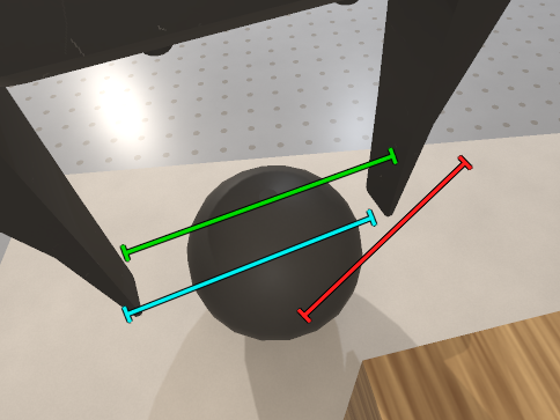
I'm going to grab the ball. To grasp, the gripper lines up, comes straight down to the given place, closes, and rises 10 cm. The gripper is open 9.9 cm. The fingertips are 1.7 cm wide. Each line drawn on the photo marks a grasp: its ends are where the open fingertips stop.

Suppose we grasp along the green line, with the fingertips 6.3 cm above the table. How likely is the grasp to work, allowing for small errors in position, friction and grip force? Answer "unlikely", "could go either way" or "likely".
unlikely
